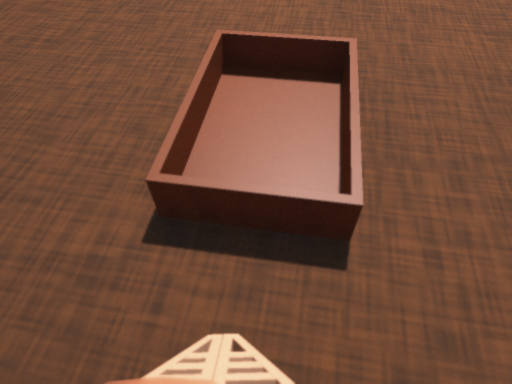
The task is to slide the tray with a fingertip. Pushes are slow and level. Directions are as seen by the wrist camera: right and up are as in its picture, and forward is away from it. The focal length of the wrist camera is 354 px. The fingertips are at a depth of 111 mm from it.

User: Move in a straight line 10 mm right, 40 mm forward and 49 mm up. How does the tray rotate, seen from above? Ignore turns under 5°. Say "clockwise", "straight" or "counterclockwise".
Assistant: straight
